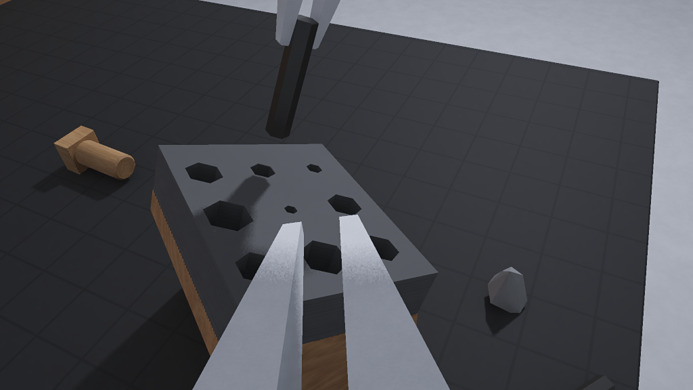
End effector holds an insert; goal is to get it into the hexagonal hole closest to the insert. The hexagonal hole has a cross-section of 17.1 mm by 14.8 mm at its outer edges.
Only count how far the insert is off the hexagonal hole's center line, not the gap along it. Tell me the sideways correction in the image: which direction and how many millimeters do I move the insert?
Left, 3 mm
